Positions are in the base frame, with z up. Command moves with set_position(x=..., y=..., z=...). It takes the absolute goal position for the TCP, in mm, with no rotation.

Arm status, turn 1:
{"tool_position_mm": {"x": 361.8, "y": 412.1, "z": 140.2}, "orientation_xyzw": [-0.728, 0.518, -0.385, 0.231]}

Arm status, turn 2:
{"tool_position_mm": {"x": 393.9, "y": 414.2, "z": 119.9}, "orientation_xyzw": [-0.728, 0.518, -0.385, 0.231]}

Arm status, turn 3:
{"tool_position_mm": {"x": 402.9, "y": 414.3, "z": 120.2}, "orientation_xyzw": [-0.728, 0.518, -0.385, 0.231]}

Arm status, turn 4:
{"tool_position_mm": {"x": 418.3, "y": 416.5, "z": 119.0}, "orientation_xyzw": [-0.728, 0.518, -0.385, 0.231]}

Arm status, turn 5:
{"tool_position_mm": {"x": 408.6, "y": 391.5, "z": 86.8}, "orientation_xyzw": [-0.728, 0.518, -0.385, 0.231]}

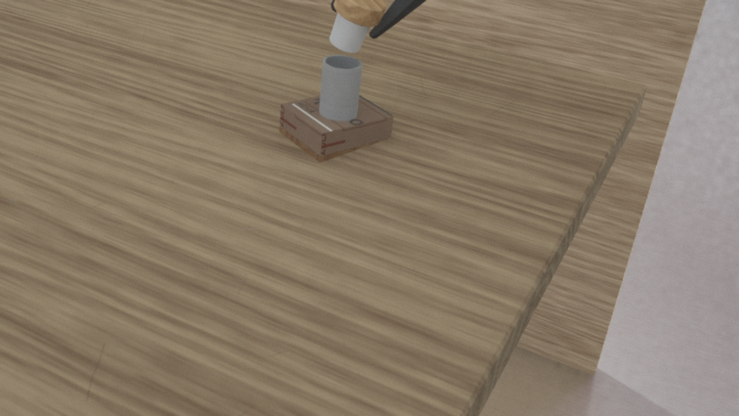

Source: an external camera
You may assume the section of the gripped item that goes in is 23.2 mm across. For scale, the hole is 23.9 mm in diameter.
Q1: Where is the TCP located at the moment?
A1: {"x": 408.6, "y": 391.5, "z": 86.8}
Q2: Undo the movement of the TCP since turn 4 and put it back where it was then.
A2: set_position(x=418.3, y=416.5, z=119.0)
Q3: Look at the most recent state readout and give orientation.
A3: [-0.728, 0.518, -0.385, 0.231]
